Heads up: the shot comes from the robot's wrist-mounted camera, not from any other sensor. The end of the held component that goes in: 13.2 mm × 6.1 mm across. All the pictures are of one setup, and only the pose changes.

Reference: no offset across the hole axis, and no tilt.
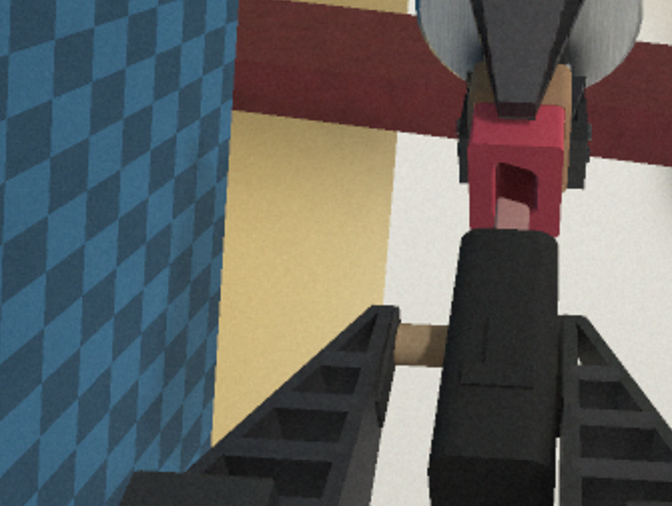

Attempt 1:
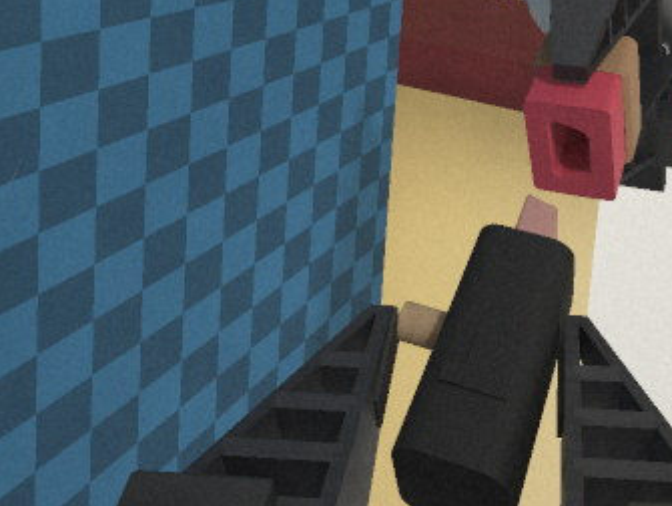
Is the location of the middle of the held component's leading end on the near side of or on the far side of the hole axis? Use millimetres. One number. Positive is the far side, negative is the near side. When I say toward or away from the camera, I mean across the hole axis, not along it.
-2
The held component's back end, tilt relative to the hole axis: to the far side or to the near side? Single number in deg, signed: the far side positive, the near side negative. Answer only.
+3
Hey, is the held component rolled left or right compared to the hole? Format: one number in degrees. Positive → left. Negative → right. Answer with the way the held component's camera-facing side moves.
-7
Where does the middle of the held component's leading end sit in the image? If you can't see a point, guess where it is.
(542, 219)
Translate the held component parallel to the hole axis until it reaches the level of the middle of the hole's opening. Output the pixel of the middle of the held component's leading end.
(568, 145)

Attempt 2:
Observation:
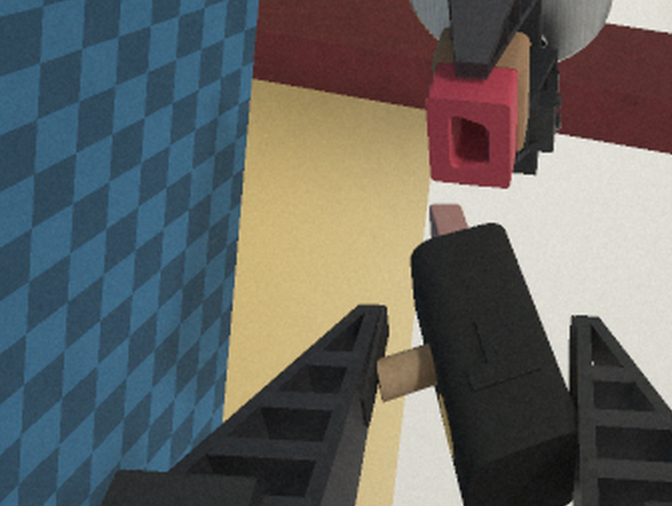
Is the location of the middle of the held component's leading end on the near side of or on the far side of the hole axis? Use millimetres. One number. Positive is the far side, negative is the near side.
-5
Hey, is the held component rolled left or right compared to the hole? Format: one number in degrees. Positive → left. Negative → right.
0
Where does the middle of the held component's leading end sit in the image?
(445, 224)
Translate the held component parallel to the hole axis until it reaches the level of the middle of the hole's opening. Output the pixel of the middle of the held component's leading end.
(470, 127)

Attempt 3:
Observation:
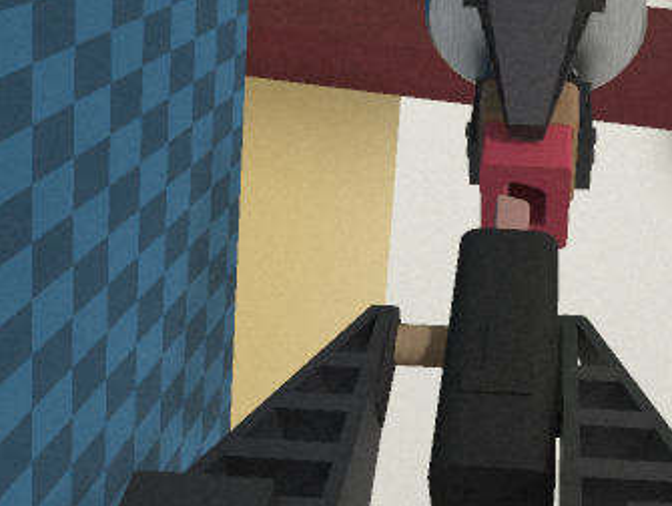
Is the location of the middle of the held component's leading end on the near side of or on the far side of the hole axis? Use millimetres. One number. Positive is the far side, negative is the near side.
-10
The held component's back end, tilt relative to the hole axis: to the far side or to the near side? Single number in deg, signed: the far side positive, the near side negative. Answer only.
0
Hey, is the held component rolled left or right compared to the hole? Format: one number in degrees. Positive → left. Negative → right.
0
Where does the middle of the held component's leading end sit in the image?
(513, 216)
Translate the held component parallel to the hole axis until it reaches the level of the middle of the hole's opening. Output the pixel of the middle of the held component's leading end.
(516, 175)

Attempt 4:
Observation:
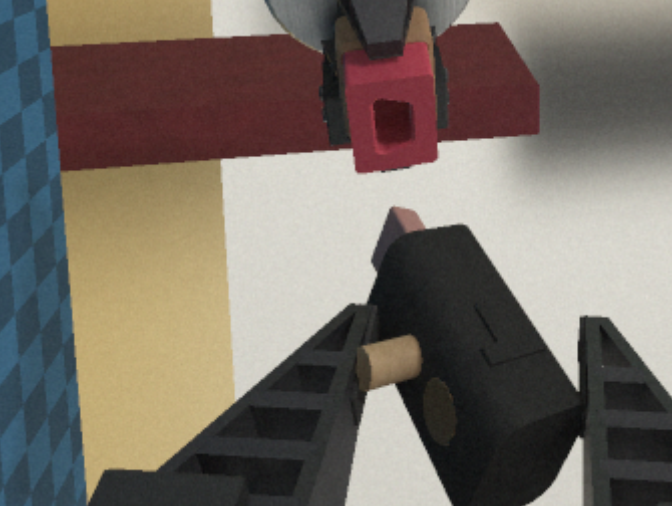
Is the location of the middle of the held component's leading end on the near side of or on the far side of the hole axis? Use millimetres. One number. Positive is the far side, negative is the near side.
0
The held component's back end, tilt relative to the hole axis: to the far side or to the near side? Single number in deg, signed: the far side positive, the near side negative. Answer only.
+1
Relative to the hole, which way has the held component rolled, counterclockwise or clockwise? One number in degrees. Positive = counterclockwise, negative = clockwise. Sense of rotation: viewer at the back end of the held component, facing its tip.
-23
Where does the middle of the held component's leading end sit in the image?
(394, 231)
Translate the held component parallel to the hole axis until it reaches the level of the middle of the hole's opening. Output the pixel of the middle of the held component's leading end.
(382, 129)
